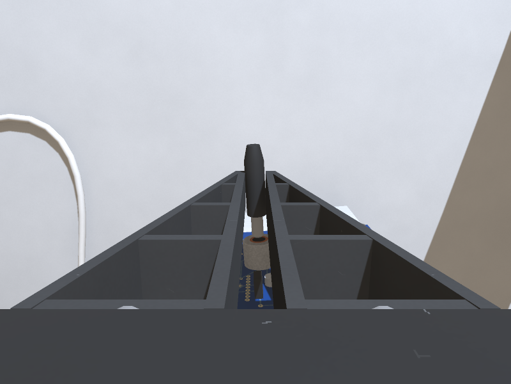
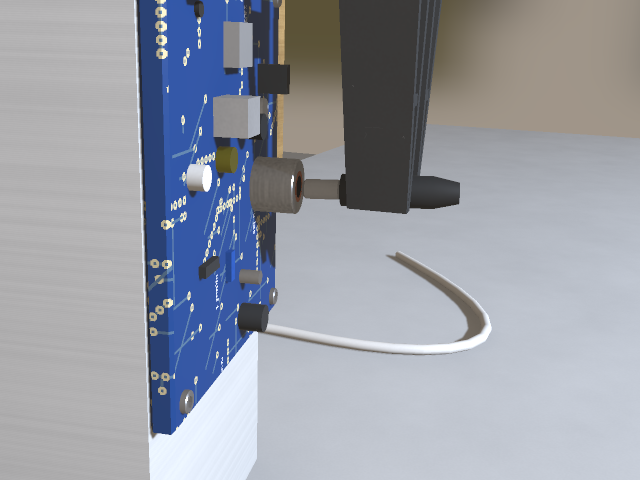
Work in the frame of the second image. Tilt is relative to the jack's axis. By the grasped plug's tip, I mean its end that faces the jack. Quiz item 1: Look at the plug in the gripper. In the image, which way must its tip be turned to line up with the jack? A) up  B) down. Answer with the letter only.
A
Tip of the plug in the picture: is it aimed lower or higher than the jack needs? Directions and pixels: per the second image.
lower
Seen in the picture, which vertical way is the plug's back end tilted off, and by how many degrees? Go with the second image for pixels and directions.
Up, 2.1°
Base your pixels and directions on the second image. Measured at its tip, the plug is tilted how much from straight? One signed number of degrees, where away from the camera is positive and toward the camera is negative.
+1.5°
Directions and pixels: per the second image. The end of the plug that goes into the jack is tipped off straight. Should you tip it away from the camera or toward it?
toward
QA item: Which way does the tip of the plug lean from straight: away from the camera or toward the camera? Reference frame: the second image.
The tip leans 1.5° away from the camera.
